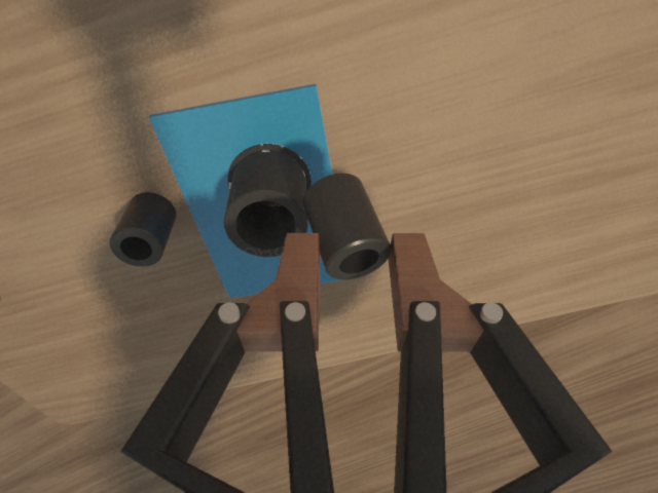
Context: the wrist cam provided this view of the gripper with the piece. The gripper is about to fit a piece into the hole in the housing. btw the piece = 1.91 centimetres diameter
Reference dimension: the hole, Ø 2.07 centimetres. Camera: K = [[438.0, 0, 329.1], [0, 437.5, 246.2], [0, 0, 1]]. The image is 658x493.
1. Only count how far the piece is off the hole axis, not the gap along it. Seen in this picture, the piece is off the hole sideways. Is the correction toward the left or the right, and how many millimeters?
Toward the left, 21.6 mm
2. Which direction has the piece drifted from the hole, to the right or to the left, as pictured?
It has drifted to the right.
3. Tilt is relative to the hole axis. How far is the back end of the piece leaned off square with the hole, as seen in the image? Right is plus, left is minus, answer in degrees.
14.1°
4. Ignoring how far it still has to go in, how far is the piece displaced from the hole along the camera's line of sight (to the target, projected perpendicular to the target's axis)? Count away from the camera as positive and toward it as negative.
-18.9 mm
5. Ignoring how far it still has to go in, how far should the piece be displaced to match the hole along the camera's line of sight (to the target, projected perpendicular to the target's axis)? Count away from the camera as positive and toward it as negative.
+18.9 mm
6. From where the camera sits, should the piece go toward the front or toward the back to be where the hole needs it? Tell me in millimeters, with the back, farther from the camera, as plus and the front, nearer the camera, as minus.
+18.9 mm
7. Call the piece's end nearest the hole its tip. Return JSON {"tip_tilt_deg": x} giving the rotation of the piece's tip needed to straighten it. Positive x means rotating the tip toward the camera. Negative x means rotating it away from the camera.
{"tip_tilt_deg": -16.4}
